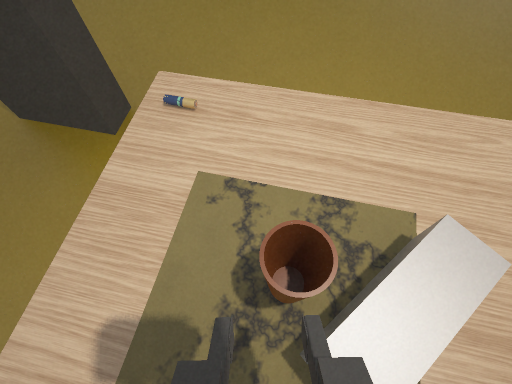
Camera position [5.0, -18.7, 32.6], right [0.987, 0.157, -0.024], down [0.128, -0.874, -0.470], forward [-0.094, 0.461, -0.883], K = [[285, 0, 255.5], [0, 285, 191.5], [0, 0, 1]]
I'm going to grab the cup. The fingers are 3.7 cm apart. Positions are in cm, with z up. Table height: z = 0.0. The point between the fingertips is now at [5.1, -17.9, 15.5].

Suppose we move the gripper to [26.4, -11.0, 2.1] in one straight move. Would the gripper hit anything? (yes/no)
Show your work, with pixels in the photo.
Path of the gripper's tip: [267, 326] to [486, 294]
Height above the table: 15.5 cm to 2.1 cm
After 15.0 cm, a finger hits the steel block at [399, 312].
Answer: yes
